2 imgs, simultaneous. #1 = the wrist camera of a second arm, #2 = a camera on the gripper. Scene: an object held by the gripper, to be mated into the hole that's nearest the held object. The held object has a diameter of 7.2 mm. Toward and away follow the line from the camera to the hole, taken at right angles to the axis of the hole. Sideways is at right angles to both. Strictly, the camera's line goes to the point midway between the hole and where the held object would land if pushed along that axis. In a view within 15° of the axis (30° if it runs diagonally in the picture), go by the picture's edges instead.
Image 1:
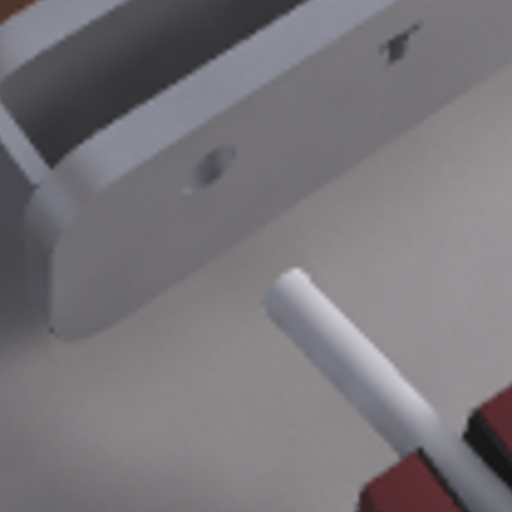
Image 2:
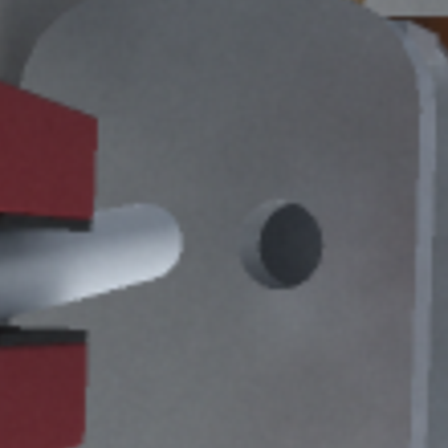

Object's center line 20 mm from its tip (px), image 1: (388, 403)

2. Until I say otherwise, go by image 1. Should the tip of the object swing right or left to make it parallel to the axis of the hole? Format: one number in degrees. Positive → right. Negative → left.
5
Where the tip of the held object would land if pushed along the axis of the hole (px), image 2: (206, 242)
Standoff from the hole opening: 15.8 mm
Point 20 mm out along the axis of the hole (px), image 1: (304, 287)

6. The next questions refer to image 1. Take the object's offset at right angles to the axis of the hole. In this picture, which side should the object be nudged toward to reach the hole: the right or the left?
It should be nudged toward the right.

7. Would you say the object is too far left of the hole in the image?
Yes
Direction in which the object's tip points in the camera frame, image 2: [0.17, -0.06, 0.98]
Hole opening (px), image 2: (280, 244)
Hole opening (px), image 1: (210, 169)
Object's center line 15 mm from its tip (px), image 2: (81, 255)
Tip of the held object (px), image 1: (280, 288)
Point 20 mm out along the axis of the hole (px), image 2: (209, 243)
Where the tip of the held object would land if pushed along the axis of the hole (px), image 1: (207, 197)

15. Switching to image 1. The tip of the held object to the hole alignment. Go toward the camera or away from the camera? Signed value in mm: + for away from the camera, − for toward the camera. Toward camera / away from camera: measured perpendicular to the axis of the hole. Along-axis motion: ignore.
-7.5

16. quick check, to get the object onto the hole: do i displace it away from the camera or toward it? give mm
toward the camera, 7.5 mm
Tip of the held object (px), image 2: (145, 241)
